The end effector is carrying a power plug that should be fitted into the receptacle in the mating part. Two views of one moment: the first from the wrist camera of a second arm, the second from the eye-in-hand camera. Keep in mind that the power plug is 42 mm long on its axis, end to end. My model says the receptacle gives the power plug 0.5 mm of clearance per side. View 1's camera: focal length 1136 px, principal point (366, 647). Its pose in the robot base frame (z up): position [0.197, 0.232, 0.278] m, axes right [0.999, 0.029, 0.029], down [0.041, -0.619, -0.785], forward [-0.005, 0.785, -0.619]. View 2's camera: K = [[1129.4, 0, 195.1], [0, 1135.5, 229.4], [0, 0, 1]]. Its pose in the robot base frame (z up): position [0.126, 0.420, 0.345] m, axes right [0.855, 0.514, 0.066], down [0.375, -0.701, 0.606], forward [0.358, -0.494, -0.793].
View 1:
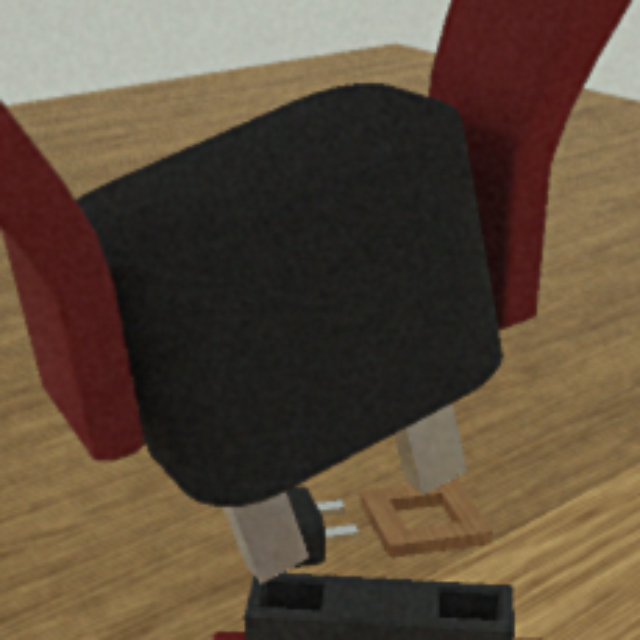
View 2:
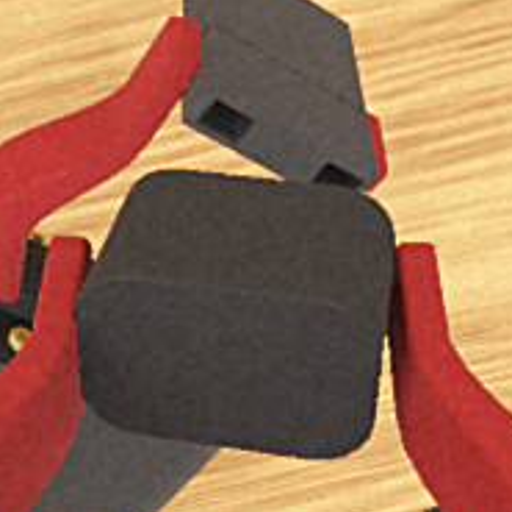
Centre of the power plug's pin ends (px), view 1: (359, 521)
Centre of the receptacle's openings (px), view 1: (380, 598)
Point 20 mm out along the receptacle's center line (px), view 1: (384, 464)
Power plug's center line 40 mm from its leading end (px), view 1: (258, 189)
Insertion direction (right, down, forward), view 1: [-0.01, 0.72, 0.69]
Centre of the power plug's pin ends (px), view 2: (274, 191)
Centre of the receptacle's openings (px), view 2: (282, 153)
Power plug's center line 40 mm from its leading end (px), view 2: (226, 361)
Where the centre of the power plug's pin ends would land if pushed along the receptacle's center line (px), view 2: (270, 144)
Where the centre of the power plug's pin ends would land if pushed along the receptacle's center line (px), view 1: (359, 595)
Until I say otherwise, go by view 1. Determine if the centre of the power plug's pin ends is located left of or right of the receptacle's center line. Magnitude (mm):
Left, 2.7 mm
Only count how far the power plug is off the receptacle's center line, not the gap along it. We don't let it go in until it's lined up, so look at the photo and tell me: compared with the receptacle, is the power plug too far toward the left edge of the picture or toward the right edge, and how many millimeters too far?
Toward the left edge, 2.7 mm
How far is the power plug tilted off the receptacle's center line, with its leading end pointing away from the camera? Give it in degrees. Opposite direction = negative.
-1
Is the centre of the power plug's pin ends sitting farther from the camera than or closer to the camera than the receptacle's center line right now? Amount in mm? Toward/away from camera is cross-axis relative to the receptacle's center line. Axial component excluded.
Farther, 0.4 mm
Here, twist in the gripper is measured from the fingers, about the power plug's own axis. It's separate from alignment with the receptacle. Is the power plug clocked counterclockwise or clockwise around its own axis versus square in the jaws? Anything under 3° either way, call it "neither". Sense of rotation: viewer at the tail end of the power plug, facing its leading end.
neither
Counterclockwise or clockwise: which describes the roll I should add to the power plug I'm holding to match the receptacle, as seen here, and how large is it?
Clockwise, 34°.
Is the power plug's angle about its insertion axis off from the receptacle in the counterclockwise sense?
Yes.
